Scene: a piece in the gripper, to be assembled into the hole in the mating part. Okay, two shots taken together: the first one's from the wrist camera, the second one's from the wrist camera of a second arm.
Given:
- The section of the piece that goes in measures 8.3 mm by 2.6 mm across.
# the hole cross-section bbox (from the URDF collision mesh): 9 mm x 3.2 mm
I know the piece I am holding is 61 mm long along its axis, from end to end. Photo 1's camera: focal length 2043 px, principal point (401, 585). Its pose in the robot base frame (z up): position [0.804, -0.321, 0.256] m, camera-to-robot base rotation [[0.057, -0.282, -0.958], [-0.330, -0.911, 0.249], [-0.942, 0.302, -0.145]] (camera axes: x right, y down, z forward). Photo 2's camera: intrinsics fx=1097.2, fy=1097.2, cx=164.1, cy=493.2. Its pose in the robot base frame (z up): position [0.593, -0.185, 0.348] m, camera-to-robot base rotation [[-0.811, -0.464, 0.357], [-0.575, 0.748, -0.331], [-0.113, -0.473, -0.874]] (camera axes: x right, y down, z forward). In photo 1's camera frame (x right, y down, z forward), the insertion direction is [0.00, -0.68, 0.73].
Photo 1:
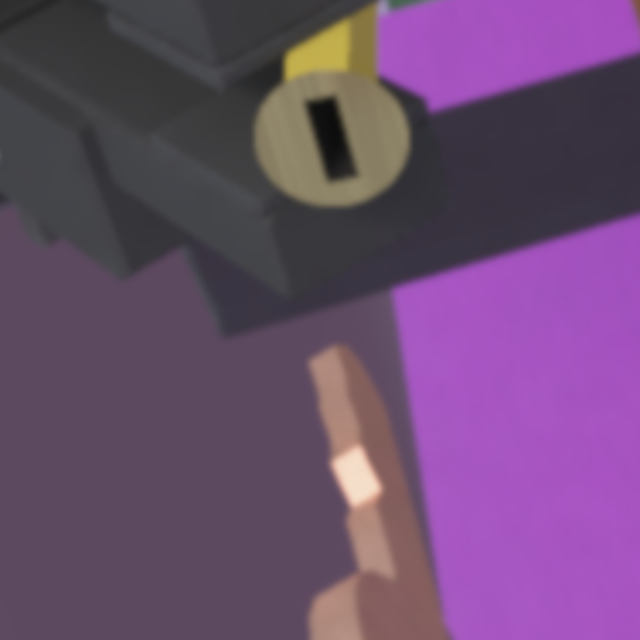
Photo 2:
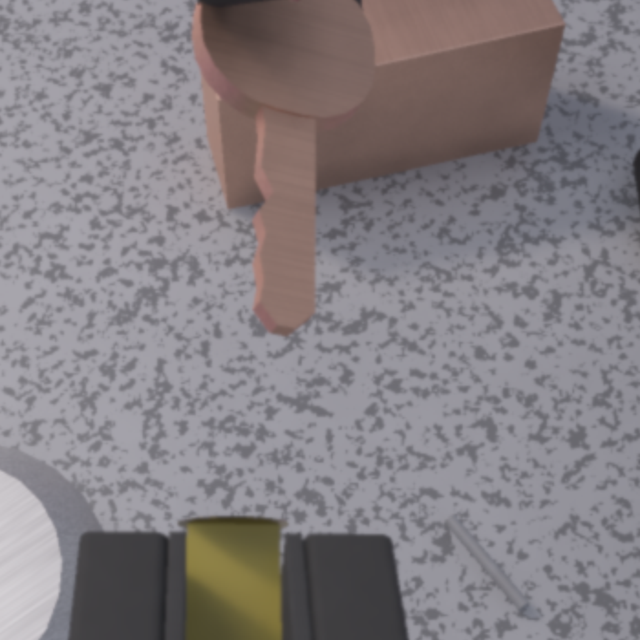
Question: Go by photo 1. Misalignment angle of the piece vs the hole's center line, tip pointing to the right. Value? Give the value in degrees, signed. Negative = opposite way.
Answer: -10
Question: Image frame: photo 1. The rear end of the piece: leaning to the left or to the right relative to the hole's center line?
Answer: right
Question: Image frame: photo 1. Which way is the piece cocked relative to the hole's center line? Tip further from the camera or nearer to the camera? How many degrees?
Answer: further, 1°
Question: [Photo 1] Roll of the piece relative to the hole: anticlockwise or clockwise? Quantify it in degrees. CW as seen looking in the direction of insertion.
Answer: anticlockwise, 18°
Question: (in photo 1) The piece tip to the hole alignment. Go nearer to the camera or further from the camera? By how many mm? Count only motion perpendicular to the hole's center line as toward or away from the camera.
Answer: nearer, 6 mm
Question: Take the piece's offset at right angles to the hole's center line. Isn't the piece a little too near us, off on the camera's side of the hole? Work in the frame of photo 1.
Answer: No
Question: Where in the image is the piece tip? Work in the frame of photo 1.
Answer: (340, 362)
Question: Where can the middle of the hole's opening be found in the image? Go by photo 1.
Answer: (331, 139)
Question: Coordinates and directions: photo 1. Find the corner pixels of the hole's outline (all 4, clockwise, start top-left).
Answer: (302, 100), (336, 93), (359, 176), (327, 183)
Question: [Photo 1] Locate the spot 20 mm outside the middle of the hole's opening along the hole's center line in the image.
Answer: (326, 261)
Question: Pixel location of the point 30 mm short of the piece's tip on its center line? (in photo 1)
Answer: (401, 596)
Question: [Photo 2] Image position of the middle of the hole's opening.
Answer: (233, 524)
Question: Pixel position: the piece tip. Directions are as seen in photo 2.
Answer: (282, 331)
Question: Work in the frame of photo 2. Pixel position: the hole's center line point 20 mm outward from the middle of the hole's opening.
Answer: (233, 373)
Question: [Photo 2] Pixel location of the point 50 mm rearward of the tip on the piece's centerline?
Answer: (285, 28)
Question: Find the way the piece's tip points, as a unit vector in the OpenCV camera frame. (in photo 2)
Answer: [-0.04, 0.94, -0.34]
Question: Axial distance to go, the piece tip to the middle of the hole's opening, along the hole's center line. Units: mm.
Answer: 26 mm
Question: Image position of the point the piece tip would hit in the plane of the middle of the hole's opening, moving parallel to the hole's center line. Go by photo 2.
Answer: (283, 524)
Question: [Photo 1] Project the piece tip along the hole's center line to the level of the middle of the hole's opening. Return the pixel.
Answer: (345, 197)
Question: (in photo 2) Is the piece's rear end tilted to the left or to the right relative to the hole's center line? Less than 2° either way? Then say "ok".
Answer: ok
